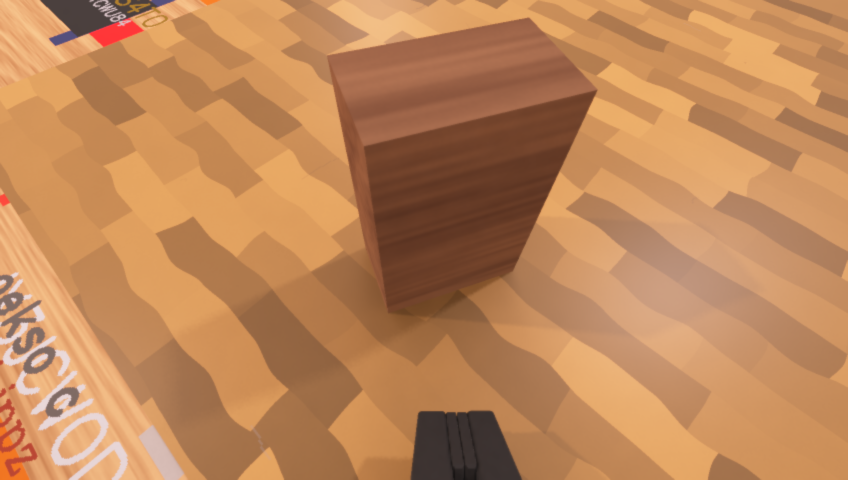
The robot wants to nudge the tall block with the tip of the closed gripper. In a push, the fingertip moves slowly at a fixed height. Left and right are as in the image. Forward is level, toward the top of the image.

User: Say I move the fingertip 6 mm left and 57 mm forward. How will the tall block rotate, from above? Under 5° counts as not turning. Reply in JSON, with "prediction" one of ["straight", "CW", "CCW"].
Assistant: {"prediction": "CW"}
